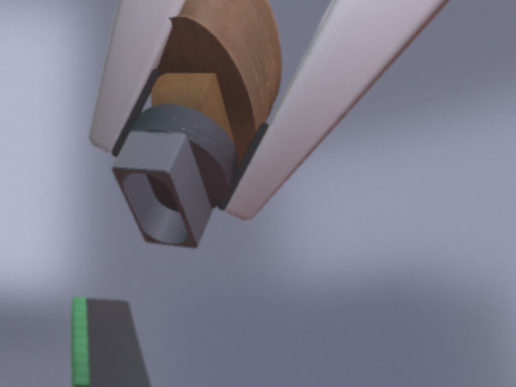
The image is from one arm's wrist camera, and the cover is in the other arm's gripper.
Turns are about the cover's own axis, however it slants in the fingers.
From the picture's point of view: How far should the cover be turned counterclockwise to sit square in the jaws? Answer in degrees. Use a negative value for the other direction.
-31.8
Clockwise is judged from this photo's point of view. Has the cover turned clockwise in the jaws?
no
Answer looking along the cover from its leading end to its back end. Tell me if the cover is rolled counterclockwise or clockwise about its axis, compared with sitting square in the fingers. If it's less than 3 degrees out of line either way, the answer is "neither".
counterclockwise
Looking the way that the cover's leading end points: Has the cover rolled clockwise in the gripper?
yes
